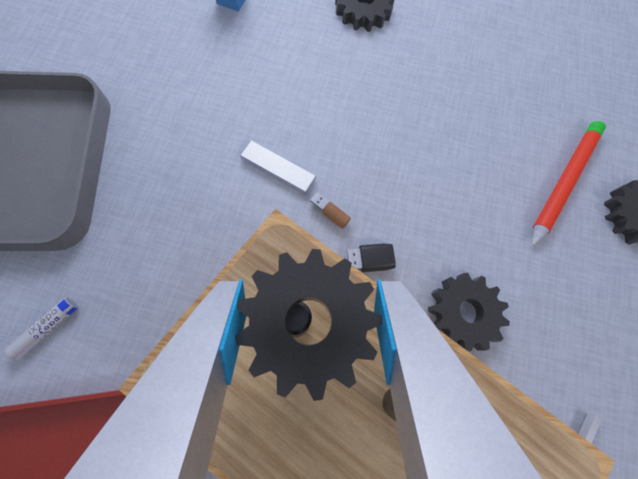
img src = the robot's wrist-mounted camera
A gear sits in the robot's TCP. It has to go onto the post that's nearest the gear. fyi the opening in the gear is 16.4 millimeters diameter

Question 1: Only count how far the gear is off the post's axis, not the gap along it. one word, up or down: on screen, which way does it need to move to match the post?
up
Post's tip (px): [294, 317]
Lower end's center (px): [309, 322]
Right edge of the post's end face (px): [308, 317]
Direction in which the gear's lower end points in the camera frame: [0.00, 0.26, 0.97]
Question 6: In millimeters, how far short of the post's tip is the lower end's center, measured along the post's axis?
Can't tell exactly from nearly end-on: about 1 to 17 mm. A side view would help.
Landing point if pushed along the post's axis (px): [308, 322]
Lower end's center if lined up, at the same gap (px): [294, 316]
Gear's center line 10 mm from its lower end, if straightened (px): [309, 320]
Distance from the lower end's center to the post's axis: 6 mm
